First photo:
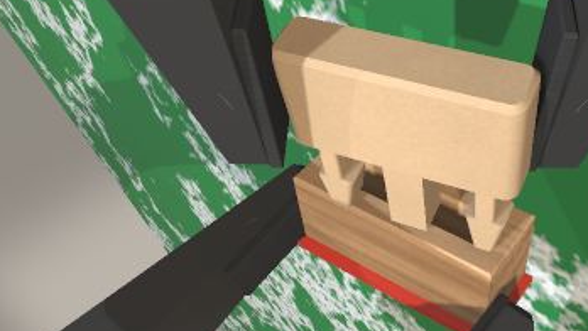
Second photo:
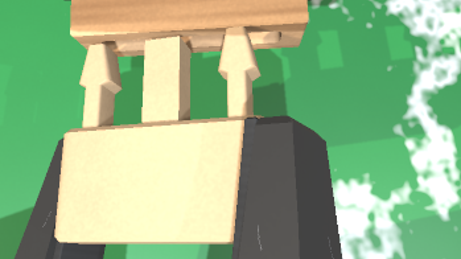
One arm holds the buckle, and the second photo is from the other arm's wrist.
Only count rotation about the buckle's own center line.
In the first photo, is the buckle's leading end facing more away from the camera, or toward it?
away
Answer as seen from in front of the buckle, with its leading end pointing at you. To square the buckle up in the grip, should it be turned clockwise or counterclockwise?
clockwise
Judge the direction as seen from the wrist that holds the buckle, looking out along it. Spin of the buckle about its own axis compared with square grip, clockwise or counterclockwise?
clockwise
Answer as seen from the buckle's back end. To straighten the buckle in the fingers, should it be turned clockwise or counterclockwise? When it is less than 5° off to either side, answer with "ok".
counterclockwise
